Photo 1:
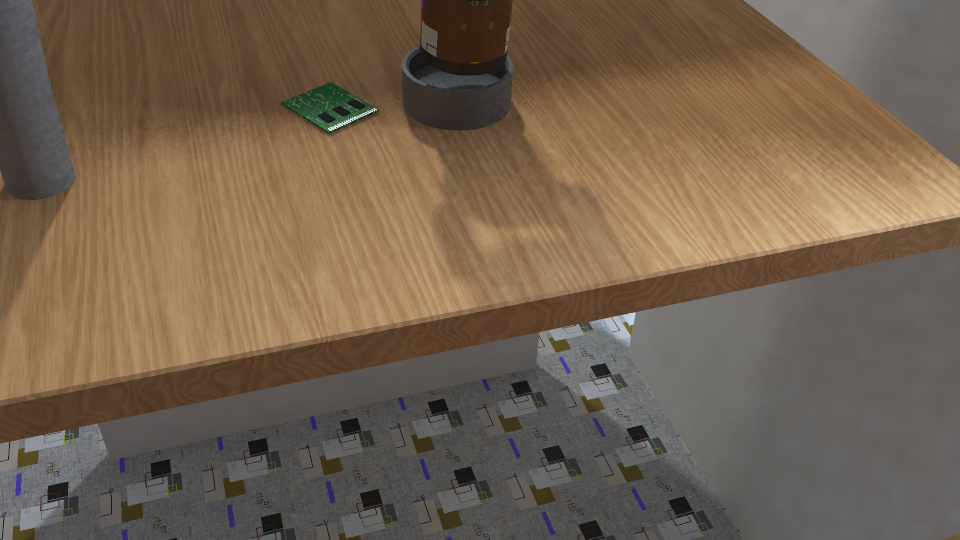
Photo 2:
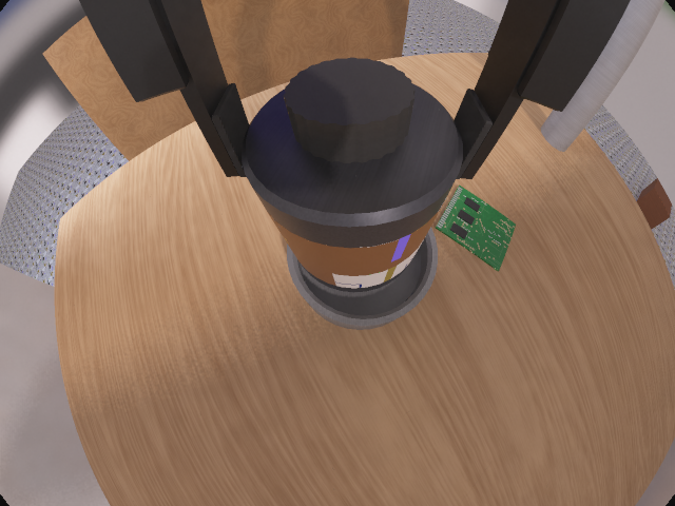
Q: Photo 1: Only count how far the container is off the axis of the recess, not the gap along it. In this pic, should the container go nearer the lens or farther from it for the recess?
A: Farther
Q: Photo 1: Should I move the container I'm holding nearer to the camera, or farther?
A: I should move it farther.
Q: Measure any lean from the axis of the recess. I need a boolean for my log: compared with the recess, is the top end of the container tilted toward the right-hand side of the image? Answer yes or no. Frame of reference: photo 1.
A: yes
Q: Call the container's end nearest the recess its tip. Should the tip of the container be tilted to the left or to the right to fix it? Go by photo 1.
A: The tip should be tilted to the right.
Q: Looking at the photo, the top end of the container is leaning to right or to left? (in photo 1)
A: right
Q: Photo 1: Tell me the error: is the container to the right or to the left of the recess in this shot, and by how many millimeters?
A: To the right, 4.0 millimeters
